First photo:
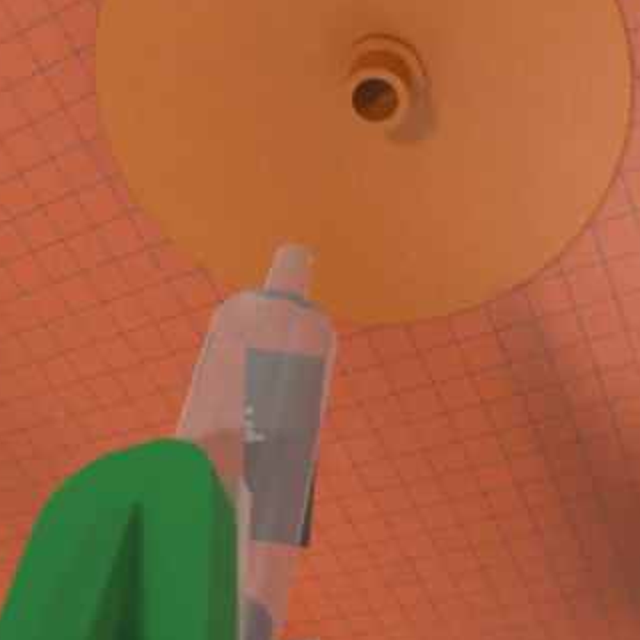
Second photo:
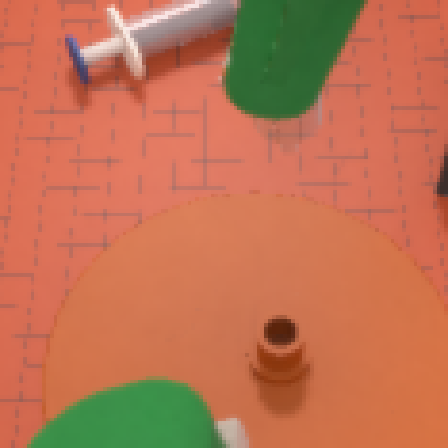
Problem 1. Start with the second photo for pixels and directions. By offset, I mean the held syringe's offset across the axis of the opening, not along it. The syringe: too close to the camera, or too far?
Too far
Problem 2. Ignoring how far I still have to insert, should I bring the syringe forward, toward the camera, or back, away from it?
I should bring it forward.
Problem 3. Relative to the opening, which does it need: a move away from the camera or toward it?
toward
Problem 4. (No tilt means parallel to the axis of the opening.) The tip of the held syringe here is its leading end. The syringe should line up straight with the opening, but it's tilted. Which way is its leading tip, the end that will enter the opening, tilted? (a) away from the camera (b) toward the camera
a
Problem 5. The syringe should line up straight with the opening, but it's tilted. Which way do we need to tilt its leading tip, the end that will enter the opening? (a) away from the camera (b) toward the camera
b
